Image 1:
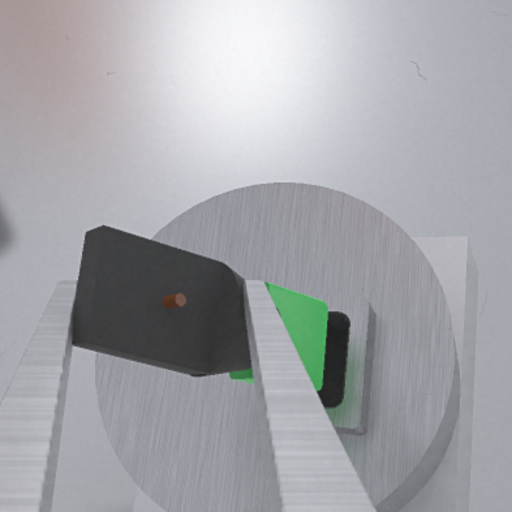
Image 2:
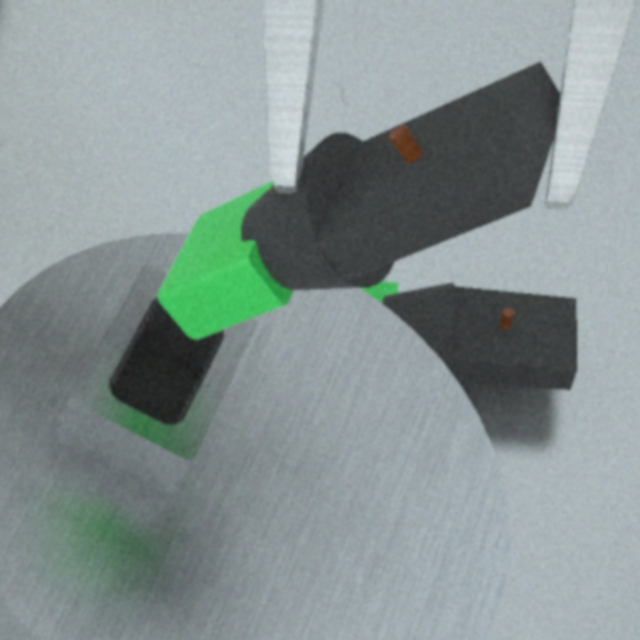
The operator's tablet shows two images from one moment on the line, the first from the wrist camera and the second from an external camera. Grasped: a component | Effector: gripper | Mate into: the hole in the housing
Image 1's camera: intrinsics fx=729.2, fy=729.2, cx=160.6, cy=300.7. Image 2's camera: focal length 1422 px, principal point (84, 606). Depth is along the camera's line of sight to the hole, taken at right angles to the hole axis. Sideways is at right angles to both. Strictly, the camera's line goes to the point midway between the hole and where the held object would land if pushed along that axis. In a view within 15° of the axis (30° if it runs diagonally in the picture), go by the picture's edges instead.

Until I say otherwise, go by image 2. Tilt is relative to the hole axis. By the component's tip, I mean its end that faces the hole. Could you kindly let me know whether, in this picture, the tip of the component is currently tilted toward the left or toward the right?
The tip is tilted toward the left.
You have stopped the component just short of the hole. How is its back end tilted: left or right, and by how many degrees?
Right, 31°
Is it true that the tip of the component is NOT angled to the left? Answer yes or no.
no
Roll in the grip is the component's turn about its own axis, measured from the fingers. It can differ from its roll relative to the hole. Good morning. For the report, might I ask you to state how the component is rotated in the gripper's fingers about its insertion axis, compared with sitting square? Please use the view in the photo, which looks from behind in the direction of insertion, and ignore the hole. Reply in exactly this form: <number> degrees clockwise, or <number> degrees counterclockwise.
13 degrees clockwise
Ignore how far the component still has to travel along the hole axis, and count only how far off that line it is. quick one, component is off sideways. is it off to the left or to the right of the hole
to the left
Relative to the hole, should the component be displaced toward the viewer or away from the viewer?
Toward the viewer
